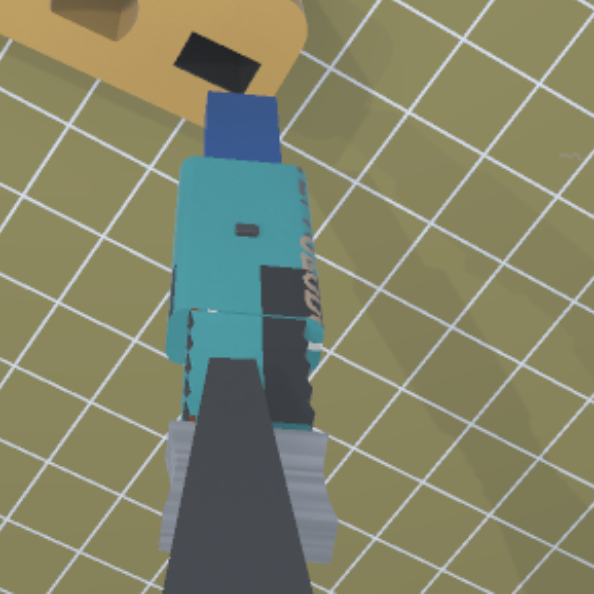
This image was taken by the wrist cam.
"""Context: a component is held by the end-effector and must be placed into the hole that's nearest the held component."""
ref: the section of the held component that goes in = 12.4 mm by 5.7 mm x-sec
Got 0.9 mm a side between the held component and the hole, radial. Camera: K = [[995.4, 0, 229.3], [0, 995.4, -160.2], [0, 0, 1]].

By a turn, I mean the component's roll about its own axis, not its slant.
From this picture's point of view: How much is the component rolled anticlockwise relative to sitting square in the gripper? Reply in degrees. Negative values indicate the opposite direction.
-4
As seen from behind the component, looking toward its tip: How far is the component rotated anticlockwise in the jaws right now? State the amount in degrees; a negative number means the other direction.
-4
